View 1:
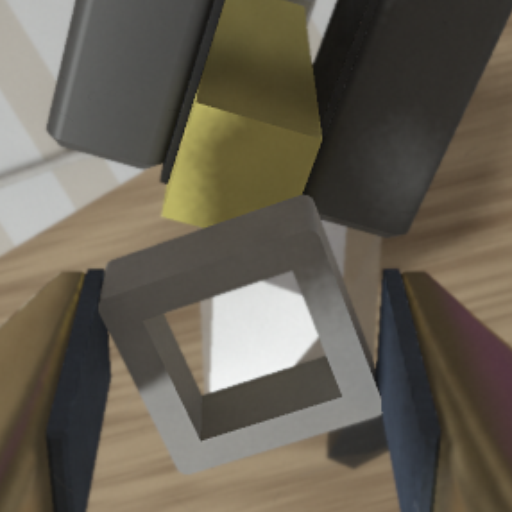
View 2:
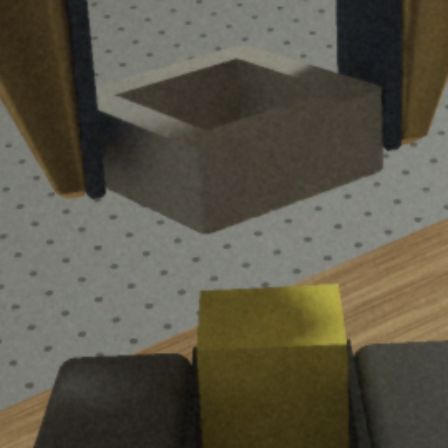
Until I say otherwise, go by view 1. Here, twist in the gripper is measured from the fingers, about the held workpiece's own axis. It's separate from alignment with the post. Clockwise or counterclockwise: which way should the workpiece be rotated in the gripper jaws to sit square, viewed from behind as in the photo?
Clockwise

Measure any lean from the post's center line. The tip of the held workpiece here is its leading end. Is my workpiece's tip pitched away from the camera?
Yes.

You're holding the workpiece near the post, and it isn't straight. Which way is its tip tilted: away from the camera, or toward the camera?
away

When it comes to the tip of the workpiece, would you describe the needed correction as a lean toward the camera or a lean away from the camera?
Toward

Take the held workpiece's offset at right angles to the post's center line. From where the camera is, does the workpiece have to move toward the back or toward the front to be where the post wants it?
front

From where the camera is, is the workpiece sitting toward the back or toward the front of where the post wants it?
back

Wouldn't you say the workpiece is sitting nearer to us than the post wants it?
No
